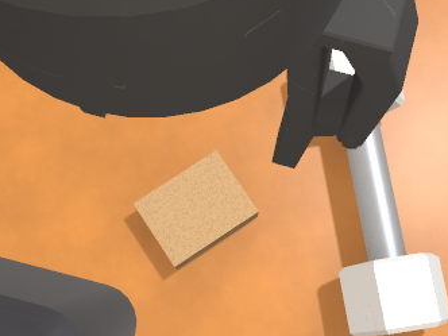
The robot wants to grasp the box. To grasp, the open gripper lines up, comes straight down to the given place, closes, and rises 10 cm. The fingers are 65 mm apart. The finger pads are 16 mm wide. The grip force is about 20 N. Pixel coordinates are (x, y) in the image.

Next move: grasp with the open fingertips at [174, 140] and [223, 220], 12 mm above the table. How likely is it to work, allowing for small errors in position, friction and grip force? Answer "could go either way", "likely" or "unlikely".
unlikely
